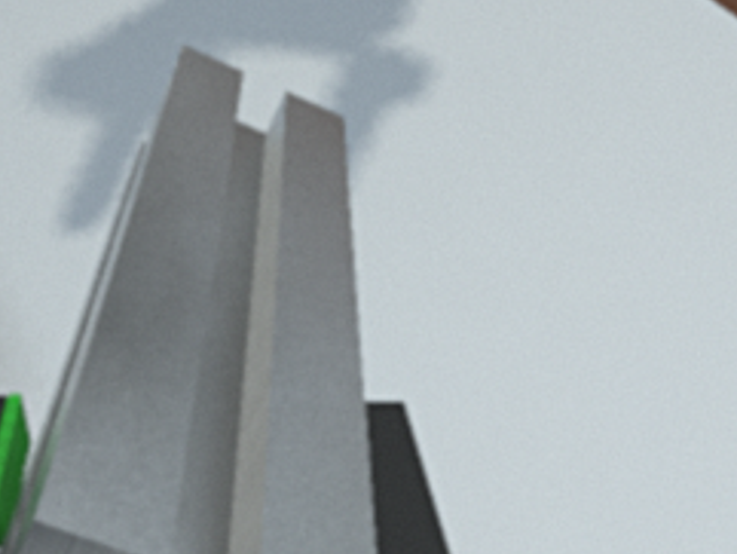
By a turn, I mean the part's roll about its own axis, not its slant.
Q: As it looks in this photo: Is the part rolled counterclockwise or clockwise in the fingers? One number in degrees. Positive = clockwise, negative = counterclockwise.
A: +24
